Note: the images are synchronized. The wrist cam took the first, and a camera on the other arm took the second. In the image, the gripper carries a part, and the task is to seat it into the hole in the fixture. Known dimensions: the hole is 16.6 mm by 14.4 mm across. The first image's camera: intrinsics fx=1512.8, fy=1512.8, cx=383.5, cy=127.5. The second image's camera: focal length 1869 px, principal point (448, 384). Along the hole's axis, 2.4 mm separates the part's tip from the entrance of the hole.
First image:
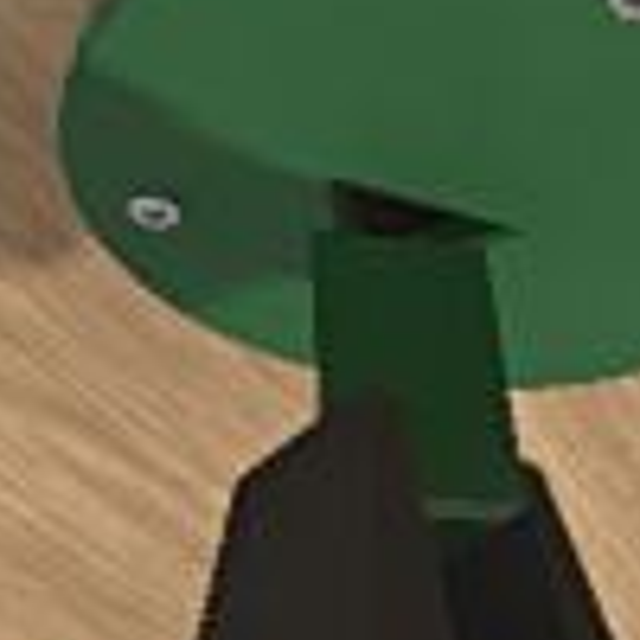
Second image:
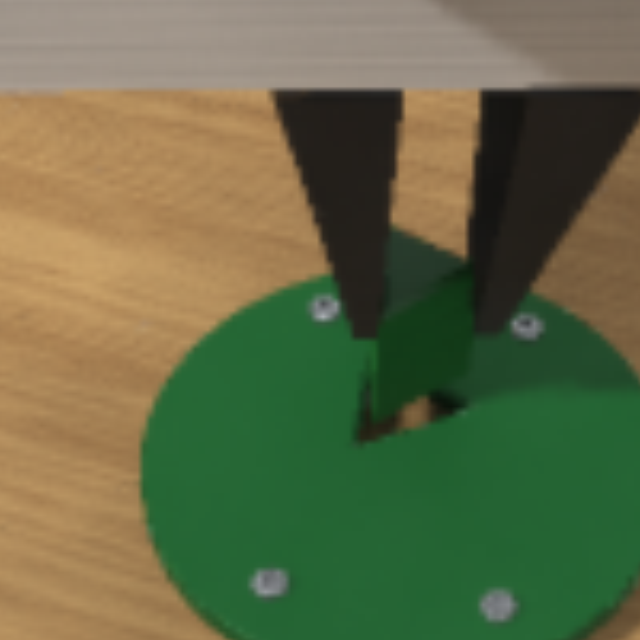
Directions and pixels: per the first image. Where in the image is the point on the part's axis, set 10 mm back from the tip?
(395, 354)
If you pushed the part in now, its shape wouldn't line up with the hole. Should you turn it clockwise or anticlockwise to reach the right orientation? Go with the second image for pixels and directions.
Turn it clockwise.
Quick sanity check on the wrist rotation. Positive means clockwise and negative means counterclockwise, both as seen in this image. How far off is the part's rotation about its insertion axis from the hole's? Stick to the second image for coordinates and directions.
-10°
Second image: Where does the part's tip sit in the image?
(402, 378)
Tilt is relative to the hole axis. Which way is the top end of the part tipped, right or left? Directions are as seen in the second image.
It's tipped right.
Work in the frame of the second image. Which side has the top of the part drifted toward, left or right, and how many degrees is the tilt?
Right, 2°
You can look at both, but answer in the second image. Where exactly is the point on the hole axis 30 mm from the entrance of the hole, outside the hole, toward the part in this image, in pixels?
(402, 240)
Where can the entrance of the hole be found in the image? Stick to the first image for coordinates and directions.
(402, 236)
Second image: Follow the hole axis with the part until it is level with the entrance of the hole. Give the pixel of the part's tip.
(401, 389)
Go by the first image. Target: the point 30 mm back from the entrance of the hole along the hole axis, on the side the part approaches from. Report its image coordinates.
(389, 564)
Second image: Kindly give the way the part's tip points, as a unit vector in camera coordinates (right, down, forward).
[-0.07, 0.50, 0.86]
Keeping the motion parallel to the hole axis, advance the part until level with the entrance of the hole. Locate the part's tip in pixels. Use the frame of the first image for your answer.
(387, 242)
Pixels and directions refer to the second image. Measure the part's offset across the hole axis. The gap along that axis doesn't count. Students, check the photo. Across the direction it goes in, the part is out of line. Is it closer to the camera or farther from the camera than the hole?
Farther
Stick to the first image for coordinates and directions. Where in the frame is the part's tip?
(386, 265)
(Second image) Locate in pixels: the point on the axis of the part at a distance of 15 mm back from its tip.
(407, 319)
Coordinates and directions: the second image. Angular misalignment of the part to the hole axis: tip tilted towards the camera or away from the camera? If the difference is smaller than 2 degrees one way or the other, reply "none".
Away
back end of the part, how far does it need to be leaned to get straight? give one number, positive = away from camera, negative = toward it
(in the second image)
+11°
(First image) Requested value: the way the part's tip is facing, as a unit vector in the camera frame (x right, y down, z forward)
[-0.07, -0.67, 0.74]
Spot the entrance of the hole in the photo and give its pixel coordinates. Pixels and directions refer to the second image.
(399, 398)
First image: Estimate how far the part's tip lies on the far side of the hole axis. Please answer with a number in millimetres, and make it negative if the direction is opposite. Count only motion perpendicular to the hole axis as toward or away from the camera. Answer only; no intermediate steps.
1
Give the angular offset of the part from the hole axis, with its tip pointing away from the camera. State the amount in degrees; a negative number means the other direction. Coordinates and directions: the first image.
10
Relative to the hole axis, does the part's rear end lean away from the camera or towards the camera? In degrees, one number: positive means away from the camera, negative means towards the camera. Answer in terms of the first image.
-10
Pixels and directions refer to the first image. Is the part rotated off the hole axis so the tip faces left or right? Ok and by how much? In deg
6 degrees left
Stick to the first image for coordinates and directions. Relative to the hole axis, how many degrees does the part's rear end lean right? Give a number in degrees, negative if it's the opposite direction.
6
